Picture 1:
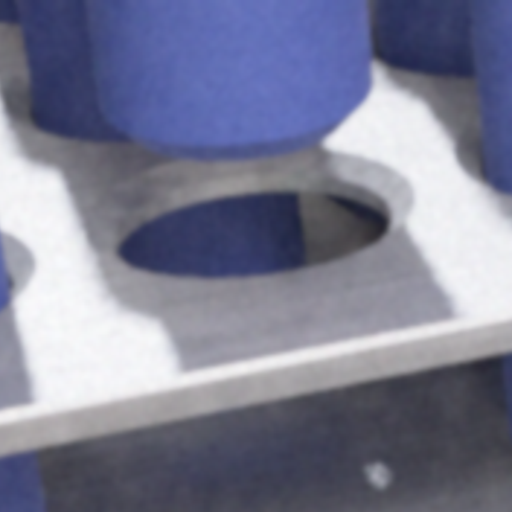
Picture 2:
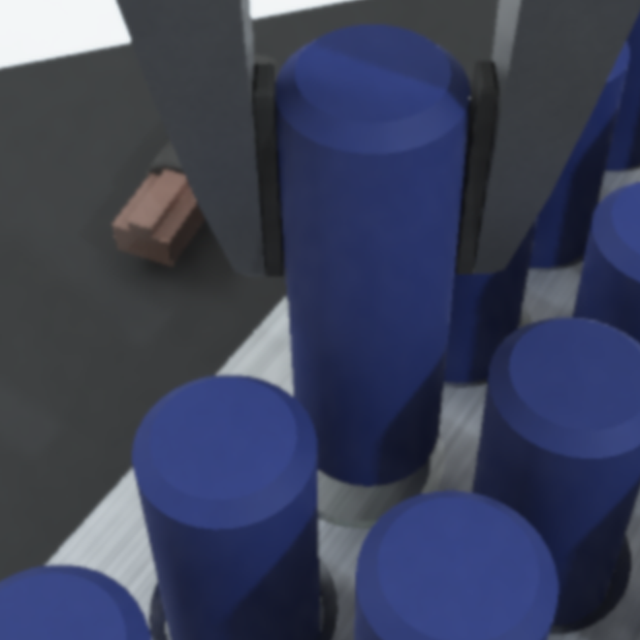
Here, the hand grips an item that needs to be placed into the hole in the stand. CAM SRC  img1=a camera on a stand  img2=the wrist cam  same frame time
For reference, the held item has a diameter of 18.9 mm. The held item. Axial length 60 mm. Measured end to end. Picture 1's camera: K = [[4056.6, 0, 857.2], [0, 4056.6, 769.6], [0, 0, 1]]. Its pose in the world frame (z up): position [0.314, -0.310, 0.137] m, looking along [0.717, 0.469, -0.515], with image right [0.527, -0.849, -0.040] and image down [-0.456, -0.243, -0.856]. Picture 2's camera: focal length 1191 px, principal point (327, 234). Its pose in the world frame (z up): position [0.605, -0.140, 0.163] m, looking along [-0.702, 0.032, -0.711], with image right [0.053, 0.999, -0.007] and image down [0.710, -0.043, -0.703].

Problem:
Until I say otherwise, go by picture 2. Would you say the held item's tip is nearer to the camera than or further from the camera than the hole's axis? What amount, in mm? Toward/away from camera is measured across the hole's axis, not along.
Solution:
nearer, 1 mm

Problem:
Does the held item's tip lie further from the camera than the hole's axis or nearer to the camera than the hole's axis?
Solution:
nearer

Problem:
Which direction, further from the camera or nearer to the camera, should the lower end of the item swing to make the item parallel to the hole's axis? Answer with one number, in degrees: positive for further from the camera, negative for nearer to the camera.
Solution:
-1.0

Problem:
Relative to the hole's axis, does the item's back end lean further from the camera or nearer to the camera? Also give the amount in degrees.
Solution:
nearer, 1.0 deg

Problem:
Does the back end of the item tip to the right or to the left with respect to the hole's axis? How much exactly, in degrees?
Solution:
left, 0.5 deg
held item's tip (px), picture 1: (240, 121)
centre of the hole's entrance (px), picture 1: (250, 210)
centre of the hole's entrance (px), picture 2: (359, 453)
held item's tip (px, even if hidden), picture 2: (367, 432)
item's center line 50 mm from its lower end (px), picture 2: (371, 151)
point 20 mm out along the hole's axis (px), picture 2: (361, 360)
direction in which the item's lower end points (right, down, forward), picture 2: [0.02, 0.69, 0.72]
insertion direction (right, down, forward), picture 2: [0.01, 0.70, 0.71]
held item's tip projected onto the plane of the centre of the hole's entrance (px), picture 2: (366, 459)
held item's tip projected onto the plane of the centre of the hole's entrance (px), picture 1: (250, 202)
